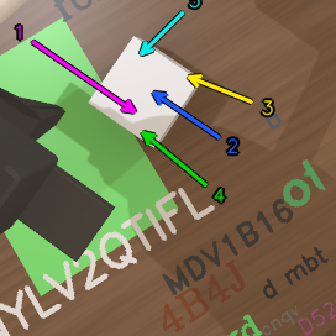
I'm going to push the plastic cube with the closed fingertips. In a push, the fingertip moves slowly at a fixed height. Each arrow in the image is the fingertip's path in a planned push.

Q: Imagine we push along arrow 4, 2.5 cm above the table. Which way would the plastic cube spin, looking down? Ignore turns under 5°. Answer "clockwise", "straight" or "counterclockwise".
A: clockwise
